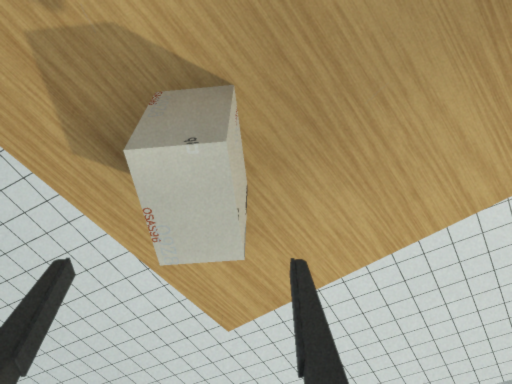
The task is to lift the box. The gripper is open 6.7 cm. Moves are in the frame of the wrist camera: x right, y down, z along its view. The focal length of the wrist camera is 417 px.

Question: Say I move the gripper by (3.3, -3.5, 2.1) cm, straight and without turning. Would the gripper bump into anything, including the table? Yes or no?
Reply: No

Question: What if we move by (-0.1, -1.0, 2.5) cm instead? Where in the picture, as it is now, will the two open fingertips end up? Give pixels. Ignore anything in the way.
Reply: (100, 225) and (281, 225)

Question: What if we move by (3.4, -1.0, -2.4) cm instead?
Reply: (167, 241) and (434, 241)

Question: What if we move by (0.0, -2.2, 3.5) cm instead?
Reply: (112, 194) and (282, 194)

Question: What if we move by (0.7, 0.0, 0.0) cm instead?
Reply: (97, 265) and (313, 266)

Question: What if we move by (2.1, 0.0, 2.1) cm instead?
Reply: (156, 255) and (342, 255)

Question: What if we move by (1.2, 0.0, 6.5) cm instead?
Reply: (161, 241) and (305, 241)

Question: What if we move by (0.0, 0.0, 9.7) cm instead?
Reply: (151, 234) and (275, 234)
